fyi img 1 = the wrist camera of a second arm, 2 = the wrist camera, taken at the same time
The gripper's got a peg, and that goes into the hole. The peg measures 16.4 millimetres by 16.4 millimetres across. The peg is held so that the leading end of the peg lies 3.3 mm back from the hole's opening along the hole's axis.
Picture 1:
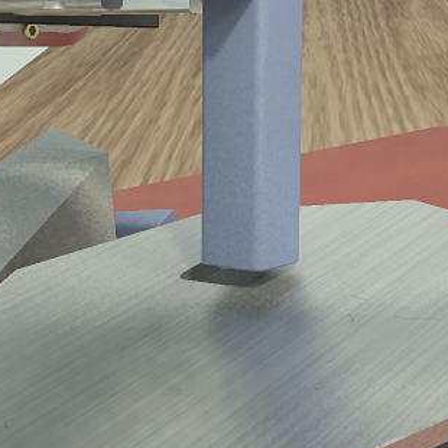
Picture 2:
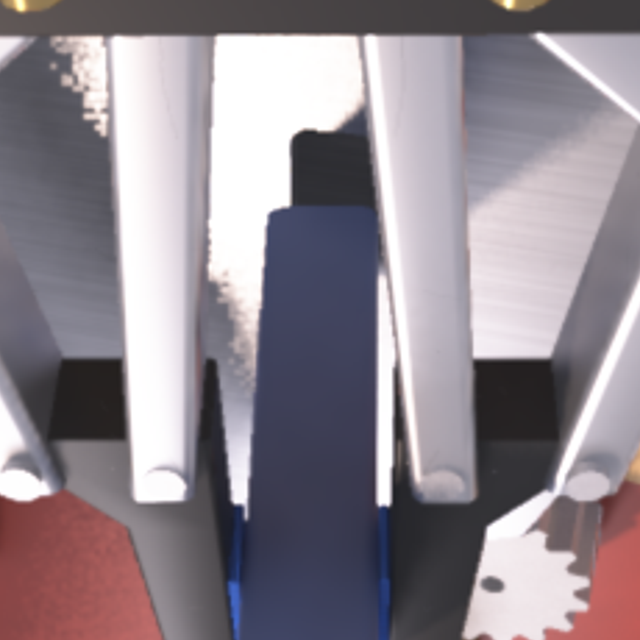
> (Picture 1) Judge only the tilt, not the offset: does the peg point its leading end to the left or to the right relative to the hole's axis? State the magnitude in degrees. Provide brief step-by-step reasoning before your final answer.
Leading end at (250, 262)
50 mm back along its center line: (252, 29)
If it were straight, that would be at (217, 34)
The difference has a component of 36.1 px to the right
At about 4.81 px/mm, that's 36.1 / 4.81 = 7.5 mm
Its rear end leans asin(7.5 / 50) = 9° that way, so its leading end points to the left
Answer: 9 degrees left

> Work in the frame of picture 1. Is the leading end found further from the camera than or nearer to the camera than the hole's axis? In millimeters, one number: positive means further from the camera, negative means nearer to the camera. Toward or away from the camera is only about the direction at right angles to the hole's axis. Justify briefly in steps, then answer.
Picture 1: leading end at (250, 262), hole at (231, 267)
Picture 2: leading end at (322, 250), hole at (351, 191)
Let g be the gap along the axis, d the offset away from picture 1's camera, and s the offset to the right in picture 1
s ≈ 4.3 mm
In picture 1 it looks 0.4 mm out along the axis: 0.94 g + 0.34 d = 0.4
In picture 2 it looks 9.3 mm out along the axis: 0.61 g - 0.65 d + 0.45 s = 9.3
Solving: g = 3.4 mm, d = -8.2 mm
Answer: -8.2

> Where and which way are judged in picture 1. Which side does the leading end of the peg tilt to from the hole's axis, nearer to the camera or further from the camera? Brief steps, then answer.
If it were straight, the peg would be seen about 70° from end-on
It's seen about 80° from end-on
Its rear end leans 80 - 70 = 10° further from the camera, so its leading end points nearer to the camera
Answer: Nearer

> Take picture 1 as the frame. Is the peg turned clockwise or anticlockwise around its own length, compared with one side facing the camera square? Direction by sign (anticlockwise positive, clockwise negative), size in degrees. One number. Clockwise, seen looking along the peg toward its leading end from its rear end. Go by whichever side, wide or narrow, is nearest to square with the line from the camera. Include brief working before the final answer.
Across its leading end, its midline runs from (221, 258) to (279, 267)
Square to the camera, that would run from (214, 262) to (286, 263)
So it's rolled about 35° clockwise
Answer: -35

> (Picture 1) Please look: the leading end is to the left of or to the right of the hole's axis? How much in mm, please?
4.3 mm right
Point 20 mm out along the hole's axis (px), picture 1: (218, 182)
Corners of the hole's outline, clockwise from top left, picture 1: (173, 277), (223, 249), (288, 257), (239, 287)
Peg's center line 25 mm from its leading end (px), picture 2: (318, 369)
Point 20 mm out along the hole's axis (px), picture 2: (319, 279)
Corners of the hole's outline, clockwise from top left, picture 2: (288, 124), (418, 143), (411, 254), (290, 235)
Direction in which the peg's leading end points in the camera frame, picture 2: [0.02, -0.83, 0.55]
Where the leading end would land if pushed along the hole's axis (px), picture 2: (327, 236)
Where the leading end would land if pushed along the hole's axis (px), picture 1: (252, 277)
